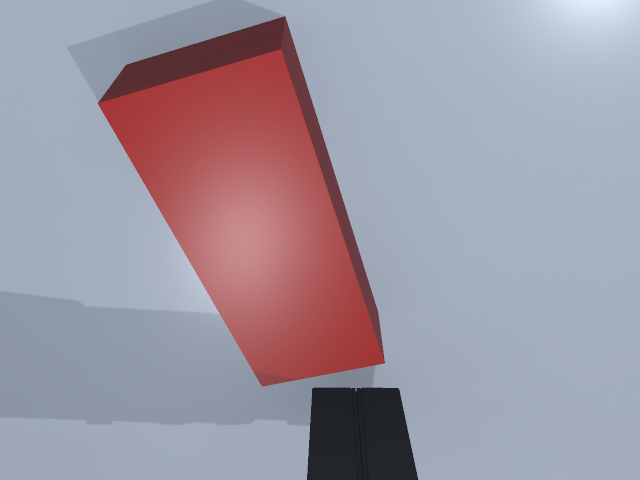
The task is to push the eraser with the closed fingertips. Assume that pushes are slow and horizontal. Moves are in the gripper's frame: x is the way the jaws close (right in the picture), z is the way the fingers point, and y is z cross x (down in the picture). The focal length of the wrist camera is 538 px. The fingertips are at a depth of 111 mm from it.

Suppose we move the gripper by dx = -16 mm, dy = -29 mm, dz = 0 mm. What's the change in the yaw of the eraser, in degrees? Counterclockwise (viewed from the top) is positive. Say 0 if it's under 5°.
-18
